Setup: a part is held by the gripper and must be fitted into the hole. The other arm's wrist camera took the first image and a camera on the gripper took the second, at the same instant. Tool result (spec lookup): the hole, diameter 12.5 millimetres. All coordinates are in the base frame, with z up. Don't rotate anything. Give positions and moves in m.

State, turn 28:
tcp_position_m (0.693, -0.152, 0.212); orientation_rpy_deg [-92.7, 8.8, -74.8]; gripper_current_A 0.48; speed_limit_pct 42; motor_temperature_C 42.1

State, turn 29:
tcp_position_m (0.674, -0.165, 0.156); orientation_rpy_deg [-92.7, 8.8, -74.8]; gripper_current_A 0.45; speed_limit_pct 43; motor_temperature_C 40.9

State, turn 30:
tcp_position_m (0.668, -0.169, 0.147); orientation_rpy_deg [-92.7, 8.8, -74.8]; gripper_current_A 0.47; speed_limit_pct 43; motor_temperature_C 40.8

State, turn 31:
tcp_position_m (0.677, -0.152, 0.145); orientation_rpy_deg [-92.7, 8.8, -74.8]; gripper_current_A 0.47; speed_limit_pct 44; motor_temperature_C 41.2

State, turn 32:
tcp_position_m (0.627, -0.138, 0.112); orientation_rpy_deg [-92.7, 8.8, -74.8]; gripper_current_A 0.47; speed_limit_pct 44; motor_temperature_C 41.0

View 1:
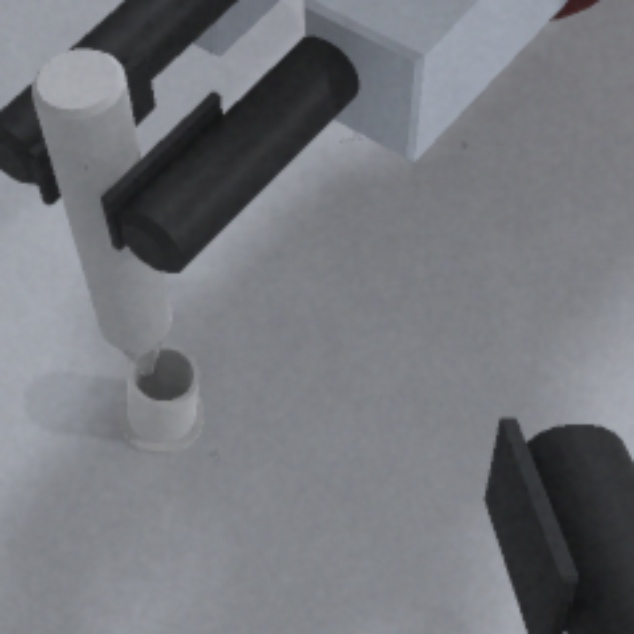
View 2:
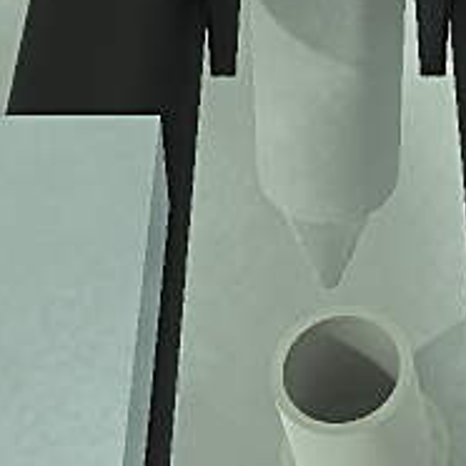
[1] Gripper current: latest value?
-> 0.47 A
